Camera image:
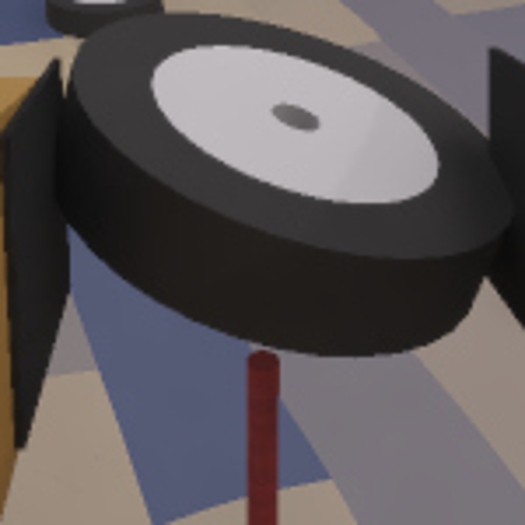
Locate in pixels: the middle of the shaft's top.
(263, 360)
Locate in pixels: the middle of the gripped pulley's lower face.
(262, 211)
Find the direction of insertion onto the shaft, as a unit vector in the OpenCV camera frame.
[0.02, 0.91, 0.41]
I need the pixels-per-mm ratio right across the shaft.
9.6
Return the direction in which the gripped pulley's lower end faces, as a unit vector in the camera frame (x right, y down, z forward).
[-0.27, 0.88, 0.40]
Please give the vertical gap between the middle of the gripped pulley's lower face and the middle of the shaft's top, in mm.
17 mm
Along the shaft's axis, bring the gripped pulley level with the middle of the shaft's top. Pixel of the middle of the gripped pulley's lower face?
(262, 353)
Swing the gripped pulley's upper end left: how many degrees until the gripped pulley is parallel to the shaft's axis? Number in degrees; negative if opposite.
17
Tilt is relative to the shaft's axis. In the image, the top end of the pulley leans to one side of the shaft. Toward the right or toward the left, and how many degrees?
Toward the right, 17°
